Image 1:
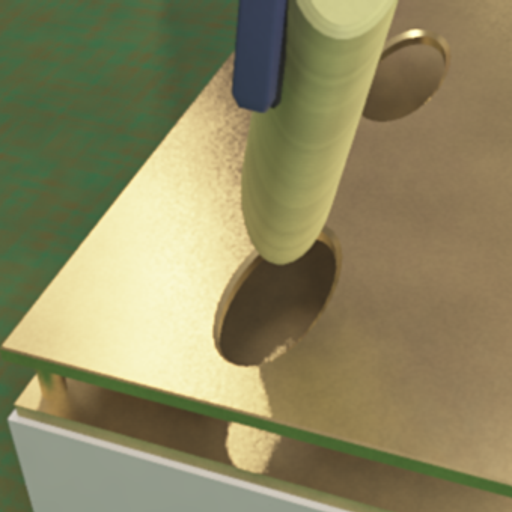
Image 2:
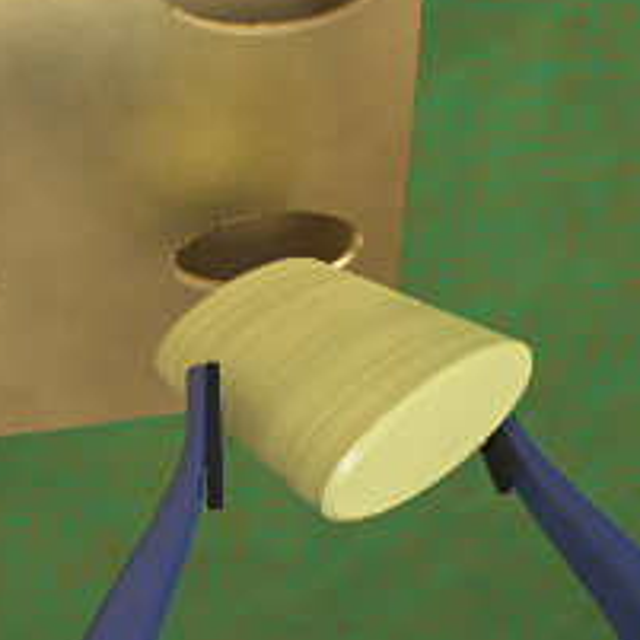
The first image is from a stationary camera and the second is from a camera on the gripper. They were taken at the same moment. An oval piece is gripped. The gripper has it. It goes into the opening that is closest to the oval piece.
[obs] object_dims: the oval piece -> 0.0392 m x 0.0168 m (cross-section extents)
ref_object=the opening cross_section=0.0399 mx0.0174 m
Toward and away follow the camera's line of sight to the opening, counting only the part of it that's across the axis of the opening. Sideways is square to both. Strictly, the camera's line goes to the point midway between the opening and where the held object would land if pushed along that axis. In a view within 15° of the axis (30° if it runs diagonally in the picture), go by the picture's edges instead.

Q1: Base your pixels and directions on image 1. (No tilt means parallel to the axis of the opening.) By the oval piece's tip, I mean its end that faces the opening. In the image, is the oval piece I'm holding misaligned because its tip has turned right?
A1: No
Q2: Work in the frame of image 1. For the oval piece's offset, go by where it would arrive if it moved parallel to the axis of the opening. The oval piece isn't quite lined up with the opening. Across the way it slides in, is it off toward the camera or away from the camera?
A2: away
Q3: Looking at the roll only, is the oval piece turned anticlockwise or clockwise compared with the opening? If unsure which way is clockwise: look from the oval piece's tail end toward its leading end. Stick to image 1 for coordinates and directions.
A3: anticlockwise
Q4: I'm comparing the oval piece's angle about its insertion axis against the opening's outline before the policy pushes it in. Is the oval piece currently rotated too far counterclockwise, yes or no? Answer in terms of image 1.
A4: Yes.
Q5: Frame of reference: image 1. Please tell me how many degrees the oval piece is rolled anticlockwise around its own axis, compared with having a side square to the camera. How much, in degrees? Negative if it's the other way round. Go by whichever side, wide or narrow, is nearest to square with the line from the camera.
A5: 5
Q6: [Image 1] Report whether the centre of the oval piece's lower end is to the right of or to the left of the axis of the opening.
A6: right
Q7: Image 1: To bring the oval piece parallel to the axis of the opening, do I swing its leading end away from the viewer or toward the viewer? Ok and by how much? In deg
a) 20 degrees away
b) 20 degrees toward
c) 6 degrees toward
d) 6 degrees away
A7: b
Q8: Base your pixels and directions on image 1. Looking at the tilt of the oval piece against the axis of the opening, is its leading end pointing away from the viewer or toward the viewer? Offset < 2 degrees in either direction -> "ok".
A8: away
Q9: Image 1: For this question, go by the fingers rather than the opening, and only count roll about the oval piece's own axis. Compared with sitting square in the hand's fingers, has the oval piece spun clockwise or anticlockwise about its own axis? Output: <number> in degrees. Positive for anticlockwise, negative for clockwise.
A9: 22
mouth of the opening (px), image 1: [279, 289]
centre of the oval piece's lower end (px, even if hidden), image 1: [289, 173]
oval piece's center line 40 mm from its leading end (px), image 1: [330, 10]
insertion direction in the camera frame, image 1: [0.07, 0.71, 0.70]
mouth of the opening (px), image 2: [269, 252]
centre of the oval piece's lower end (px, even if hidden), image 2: [242, 316]
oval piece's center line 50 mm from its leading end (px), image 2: [411, 416]
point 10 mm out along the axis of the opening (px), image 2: [283, 278]
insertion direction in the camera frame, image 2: [-0.20, -0.43, 0.88]
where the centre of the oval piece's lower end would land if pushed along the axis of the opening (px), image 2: [220, 266]
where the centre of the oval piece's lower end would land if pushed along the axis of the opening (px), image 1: [290, 253]
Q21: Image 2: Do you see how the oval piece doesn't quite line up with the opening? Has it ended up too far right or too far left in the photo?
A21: It's ended up too far left.
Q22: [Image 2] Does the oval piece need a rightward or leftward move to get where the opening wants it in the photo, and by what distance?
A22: Rightward, 10.3 mm
